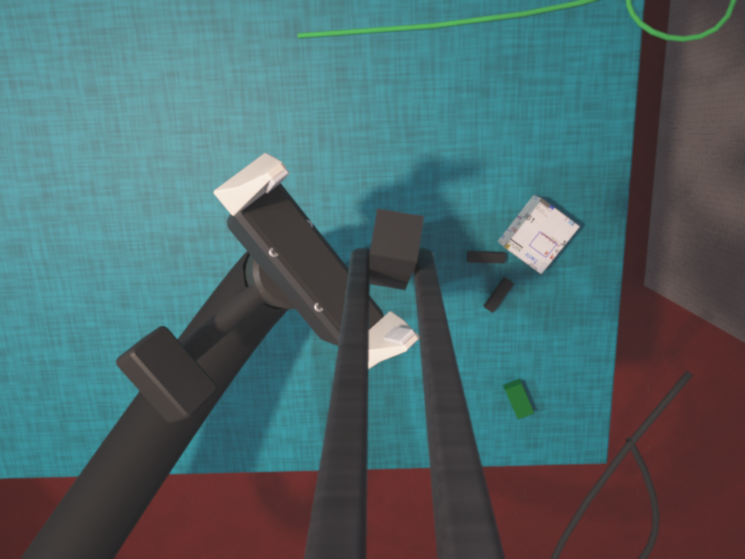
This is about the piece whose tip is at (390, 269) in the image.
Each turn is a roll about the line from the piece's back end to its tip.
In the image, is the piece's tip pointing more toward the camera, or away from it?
away

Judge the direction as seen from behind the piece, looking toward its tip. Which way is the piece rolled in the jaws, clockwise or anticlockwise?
clockwise
